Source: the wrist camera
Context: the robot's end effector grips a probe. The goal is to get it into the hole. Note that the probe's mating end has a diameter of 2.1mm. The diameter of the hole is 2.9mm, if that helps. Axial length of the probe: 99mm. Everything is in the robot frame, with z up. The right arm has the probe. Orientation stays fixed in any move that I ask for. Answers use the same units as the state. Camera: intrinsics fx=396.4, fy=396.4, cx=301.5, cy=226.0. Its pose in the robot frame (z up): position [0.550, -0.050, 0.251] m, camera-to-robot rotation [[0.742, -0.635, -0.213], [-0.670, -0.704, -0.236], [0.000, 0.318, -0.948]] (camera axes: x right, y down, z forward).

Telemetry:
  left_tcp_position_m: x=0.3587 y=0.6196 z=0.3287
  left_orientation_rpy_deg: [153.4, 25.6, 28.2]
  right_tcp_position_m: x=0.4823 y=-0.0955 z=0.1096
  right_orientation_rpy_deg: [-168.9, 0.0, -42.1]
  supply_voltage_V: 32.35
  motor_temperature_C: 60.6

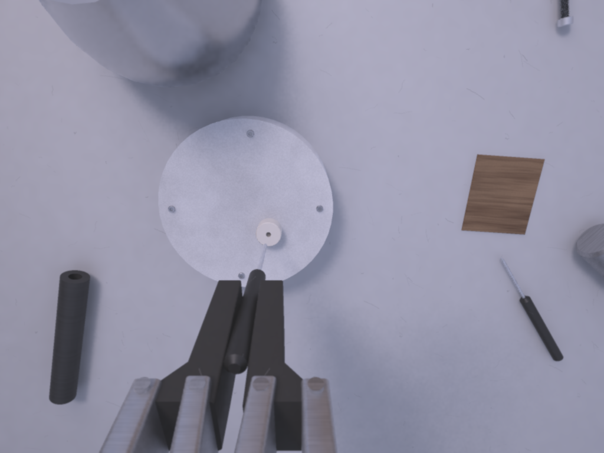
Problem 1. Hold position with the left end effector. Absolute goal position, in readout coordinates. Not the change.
x=0.3587 y=0.6196 z=0.3287

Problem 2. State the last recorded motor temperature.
60.6 C

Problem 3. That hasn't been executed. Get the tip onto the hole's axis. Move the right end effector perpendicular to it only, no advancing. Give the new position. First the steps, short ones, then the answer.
Now at x=0.4823 y=-0.0955 z=0.1096
Move by x=-0.0006 y=-0.0008 z=0.0000
x: 0.4823 - 0.0006 = 0.4817
y: -0.0955 - 0.0008 = -0.0963
z: 0.1096 + 0.0000 = 0.1096
Final answer: x=0.4817 y=-0.0963 z=0.1096
